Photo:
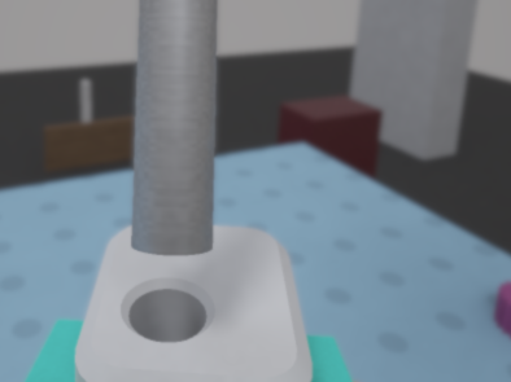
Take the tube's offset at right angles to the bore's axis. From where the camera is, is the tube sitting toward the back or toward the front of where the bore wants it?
front
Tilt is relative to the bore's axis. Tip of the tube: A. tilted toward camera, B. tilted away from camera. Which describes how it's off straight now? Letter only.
A
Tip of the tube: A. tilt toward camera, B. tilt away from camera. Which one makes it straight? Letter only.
B
